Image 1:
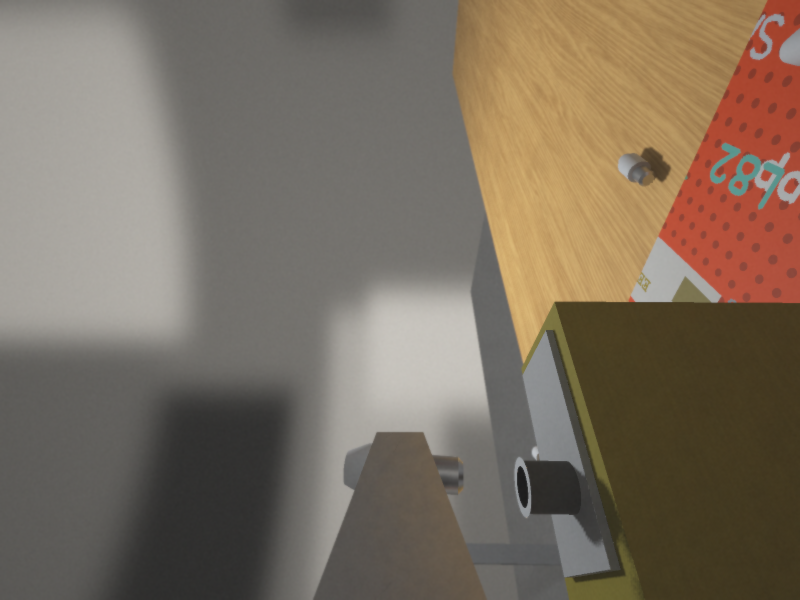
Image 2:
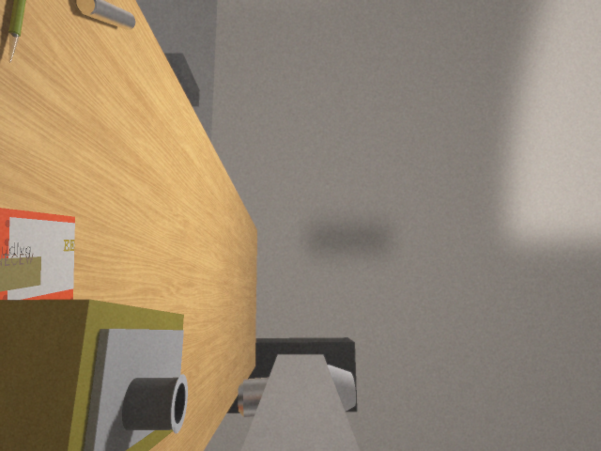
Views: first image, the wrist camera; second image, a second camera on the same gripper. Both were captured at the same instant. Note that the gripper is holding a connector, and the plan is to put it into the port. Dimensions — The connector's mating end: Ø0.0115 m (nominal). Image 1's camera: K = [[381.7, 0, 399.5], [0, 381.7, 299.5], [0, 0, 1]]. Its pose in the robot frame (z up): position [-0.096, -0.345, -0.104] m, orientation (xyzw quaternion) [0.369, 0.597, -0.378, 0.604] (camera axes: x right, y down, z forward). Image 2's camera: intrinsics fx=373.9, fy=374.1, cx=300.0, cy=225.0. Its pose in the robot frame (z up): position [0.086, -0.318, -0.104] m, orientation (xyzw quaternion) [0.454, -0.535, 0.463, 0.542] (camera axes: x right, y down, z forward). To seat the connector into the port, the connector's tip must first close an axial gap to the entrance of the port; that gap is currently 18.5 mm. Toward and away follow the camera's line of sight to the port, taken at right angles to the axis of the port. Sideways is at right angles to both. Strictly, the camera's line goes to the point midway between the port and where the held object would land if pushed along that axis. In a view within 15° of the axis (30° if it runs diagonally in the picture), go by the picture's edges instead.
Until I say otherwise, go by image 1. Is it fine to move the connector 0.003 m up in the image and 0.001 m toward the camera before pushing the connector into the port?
No. That move goes the wrong way. Swing the connector's tail end 3° down in the image and 4° toward the camera, pivoting on its tip. Shift the connector 0.003 m down in the image and 0.001 m toward the camera. Then push it straight in.
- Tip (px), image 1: (462, 475)
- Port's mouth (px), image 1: (522, 486)
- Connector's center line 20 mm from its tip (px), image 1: (401, 471)
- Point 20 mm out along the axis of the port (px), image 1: (459, 485)
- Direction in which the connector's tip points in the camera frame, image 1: [0.99, 0.03, -0.10]
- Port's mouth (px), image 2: (179, 402)
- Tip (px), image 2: (238, 398)
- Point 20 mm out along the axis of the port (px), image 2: (242, 402)
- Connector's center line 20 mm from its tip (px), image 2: (299, 393)
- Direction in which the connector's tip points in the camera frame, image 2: [-0.99, 0.04, -0.10]
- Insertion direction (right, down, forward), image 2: [-1.00, 0.00, -0.02]
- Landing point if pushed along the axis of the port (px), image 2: (182, 399)
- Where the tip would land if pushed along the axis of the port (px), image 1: (520, 476)
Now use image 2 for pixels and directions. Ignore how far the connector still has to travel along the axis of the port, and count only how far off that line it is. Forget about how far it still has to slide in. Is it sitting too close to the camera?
No
